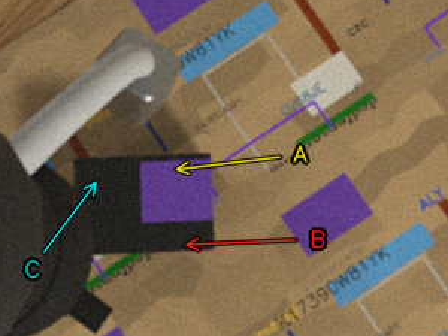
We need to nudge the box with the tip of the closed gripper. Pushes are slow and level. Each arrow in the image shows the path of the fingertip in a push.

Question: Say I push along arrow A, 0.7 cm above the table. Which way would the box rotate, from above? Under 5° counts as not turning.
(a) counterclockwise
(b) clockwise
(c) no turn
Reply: a

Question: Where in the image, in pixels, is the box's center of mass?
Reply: (145, 206)

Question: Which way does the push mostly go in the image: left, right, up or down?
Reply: left
